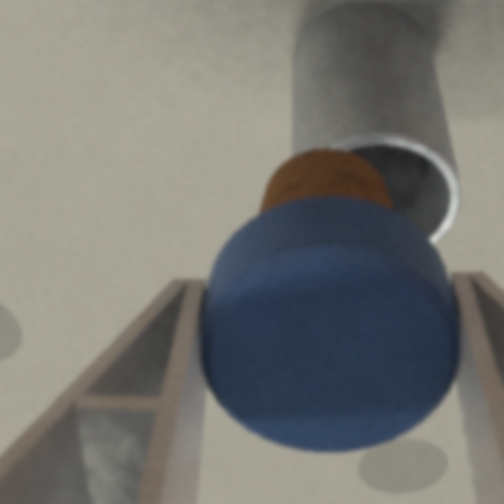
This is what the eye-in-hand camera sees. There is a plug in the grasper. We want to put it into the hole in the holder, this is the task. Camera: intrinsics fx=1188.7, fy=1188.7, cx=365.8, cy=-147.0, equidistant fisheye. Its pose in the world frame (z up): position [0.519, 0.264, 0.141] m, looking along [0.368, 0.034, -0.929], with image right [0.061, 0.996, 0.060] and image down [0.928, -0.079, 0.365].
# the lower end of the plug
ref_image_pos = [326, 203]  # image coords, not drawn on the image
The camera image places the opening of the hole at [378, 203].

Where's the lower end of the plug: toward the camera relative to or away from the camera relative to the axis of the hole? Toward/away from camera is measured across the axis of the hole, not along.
toward
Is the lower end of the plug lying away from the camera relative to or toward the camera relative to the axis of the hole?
toward
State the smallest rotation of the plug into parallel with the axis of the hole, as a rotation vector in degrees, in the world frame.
[0, 10, 0]
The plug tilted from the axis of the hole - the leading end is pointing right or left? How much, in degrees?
right, 0.3 degrees
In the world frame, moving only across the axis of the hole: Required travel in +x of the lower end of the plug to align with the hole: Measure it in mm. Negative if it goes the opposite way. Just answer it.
7.0
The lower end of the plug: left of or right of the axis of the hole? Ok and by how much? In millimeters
left, 5.8 mm
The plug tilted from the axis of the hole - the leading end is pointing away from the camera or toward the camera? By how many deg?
away, 9.8 degrees
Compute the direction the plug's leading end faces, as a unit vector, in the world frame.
[0.17, 0.01, -0.99]
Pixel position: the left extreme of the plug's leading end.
[263, 207]
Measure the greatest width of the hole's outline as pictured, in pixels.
146 px
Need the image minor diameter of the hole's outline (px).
112 px
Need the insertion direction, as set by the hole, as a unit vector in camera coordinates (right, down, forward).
[-0.06, -0.36, 0.93]
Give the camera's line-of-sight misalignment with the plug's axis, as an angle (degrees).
28.5 degrees
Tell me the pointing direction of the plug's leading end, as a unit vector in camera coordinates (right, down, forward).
[-0.04, -0.20, 0.98]
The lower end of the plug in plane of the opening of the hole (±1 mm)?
no
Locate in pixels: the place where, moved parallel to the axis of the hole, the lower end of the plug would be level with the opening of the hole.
[323, 159]
